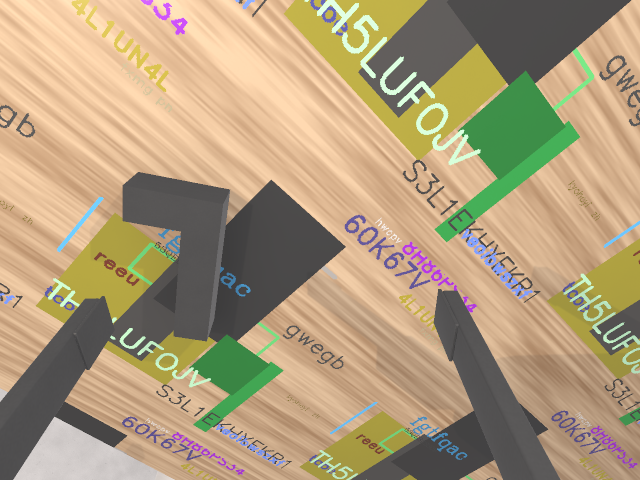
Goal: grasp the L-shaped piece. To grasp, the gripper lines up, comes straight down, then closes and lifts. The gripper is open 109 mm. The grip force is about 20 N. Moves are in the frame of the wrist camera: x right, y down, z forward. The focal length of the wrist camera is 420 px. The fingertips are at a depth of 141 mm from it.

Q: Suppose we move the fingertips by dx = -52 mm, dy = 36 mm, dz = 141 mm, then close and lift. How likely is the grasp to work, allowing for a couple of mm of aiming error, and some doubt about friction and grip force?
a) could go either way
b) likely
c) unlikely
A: c
